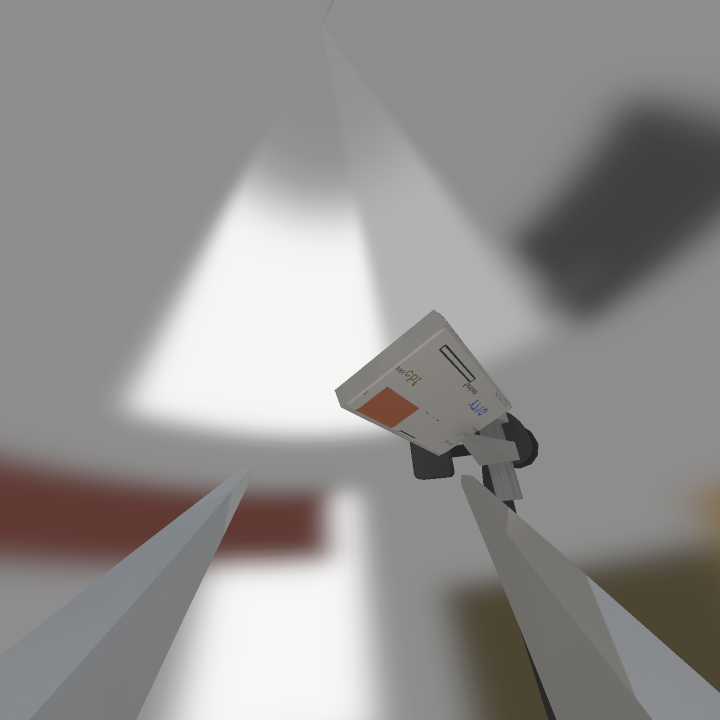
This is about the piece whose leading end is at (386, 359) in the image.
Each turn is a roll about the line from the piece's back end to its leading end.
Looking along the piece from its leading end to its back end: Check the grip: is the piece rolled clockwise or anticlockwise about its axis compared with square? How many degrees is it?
22° anticlockwise
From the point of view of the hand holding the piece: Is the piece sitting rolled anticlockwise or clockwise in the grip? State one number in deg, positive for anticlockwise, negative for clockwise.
-22
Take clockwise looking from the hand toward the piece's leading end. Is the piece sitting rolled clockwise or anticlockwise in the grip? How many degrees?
22° clockwise
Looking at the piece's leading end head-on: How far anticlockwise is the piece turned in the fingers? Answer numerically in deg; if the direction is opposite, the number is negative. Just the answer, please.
22
